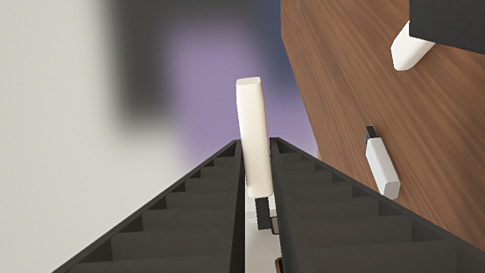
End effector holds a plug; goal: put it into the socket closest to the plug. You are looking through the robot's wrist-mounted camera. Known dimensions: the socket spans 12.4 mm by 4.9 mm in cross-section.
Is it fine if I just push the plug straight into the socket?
Not yet. Swing the plug's tail end 2.1 degrees to the right, pivoting on its leading end. Turn it 2.4 degrees anticlockwise, as seen from its tail end. Move the plug 5 mm to the right and 1 mm further from the camera. Then slide it straight in.

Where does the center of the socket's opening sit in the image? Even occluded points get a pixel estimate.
(279, 224)

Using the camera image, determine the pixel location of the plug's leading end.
(264, 221)

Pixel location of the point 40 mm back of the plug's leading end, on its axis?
(251, 110)

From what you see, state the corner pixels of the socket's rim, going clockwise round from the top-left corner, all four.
(271, 217), (284, 216), (289, 232), (274, 233)

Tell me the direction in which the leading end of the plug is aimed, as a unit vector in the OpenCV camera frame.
[0.11, 0.97, 0.22]

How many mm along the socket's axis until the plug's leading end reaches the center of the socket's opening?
2 mm

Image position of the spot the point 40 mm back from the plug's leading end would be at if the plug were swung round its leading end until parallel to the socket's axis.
(256, 109)

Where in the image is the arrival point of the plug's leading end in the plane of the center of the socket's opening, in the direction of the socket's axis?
(264, 226)
